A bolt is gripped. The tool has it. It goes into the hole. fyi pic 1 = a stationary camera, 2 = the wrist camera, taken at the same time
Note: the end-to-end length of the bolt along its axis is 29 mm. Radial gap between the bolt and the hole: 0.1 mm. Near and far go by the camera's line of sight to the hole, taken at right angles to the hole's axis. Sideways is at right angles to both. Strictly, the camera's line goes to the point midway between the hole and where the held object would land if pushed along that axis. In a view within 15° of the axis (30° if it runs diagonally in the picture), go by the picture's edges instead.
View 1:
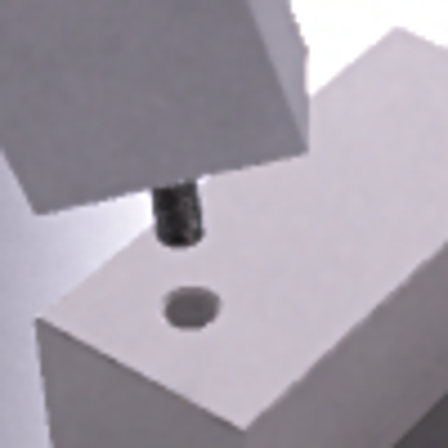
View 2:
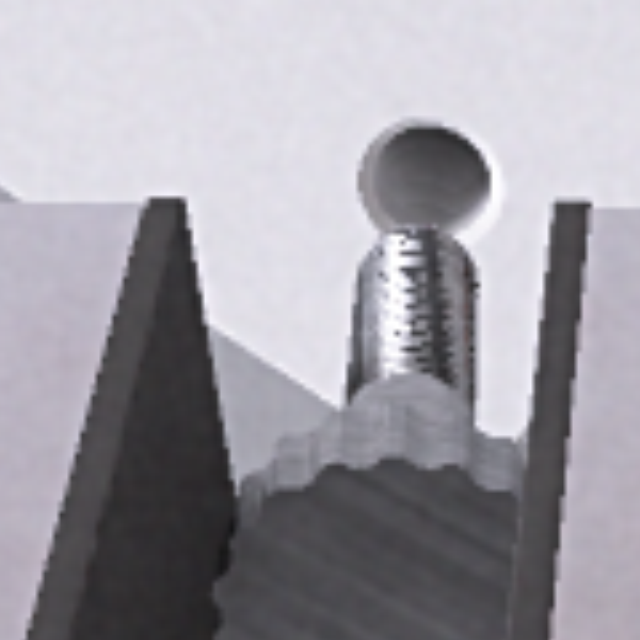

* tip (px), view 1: x=181, y=231
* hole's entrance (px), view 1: x=190, y=308
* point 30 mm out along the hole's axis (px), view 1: x=172, y=67
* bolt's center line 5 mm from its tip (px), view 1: x=176, y=195
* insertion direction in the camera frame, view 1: [0.02, 0.73, 0.69]
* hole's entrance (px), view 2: x=430, y=186
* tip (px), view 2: x=418, y=277
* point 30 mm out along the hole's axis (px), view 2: x=336, y=463
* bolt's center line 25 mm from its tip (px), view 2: x=400, y=559
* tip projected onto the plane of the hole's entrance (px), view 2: x=445, y=191
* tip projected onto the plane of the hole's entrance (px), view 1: x=187, y=312
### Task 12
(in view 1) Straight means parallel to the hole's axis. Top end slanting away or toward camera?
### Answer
toward
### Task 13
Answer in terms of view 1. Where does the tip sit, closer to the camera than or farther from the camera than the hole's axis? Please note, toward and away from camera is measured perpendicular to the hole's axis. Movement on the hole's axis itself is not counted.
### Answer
closer
